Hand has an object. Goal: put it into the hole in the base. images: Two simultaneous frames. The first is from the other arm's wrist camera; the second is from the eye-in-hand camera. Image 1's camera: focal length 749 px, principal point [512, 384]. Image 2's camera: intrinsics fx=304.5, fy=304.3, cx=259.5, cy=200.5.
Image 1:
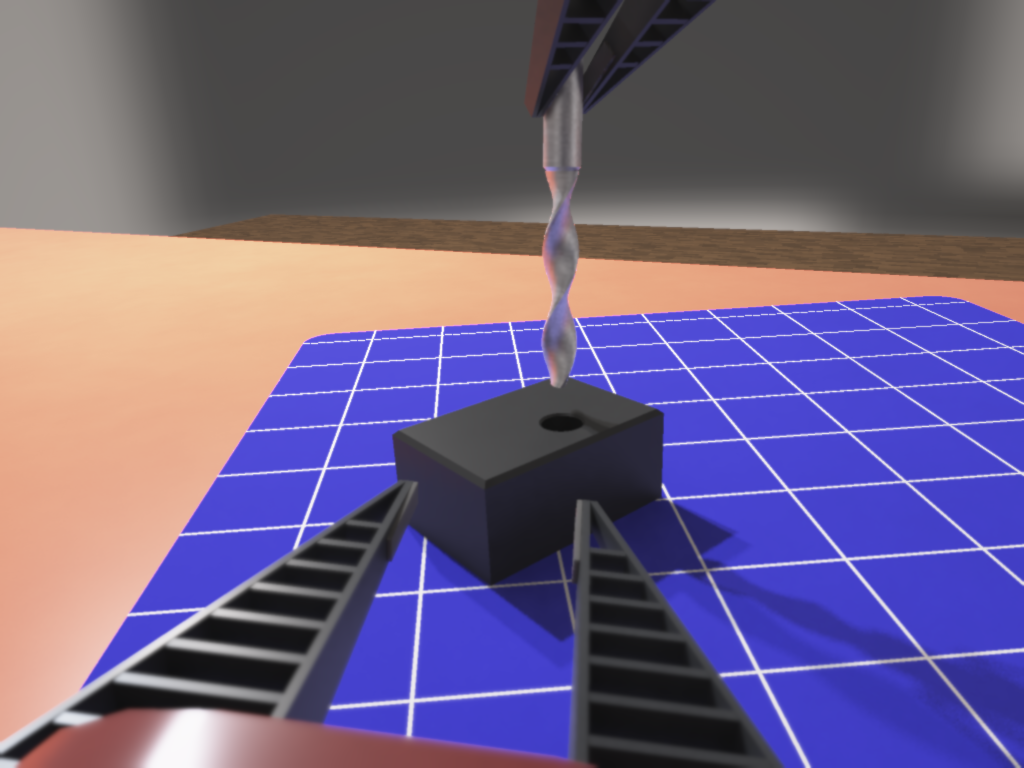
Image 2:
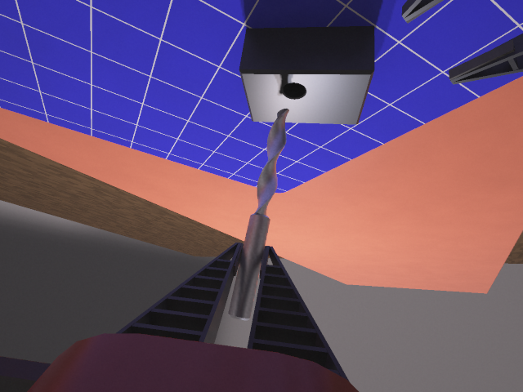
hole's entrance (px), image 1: [561, 422]
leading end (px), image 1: [558, 383]
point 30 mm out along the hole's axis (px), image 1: [559, 326]
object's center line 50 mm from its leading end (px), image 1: [561, 217]
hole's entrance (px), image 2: [294, 91]
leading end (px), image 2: [282, 112]
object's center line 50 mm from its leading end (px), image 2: [265, 192]
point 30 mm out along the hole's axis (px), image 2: [289, 137]
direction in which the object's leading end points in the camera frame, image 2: [0.21, -0.94, 0.27]
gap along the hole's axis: 8.8 mm
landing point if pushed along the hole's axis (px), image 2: [284, 100]
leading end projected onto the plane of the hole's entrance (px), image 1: [559, 409]
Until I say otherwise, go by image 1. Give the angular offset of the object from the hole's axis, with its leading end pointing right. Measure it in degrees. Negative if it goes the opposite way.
-2.3
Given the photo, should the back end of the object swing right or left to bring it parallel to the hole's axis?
left
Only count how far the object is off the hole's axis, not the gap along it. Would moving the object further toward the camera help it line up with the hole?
Yes
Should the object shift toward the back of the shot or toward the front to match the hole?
Toward the front
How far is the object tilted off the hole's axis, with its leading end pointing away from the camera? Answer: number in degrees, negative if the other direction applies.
-5.6
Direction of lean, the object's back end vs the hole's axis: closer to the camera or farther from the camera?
farther
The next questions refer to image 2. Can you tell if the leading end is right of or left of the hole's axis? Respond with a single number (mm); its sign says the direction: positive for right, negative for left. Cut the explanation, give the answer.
-5.2
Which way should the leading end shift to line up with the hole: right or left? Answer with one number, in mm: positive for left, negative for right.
-5.2
